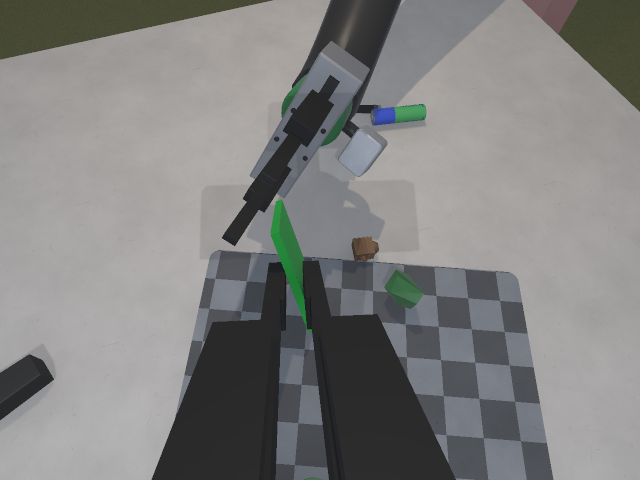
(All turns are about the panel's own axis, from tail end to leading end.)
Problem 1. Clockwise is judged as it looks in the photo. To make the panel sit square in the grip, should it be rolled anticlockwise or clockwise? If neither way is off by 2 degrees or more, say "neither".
clockwise

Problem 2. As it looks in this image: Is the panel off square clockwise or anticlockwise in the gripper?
anticlockwise

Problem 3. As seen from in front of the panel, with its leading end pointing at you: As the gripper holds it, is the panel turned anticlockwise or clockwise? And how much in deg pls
clockwise, 18 degrees
